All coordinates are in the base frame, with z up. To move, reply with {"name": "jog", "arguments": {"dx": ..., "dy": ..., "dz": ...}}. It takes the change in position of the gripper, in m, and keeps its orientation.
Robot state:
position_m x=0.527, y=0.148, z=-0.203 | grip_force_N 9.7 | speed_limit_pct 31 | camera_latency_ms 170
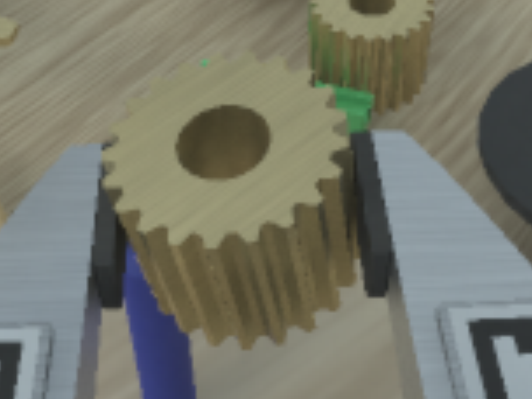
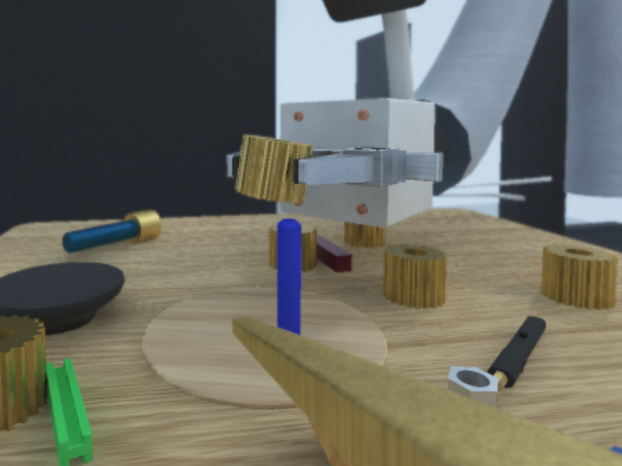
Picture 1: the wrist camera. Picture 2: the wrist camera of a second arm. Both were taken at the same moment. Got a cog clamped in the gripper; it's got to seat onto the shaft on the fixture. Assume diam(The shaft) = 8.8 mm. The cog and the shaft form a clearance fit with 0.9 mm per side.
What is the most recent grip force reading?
9.7 N
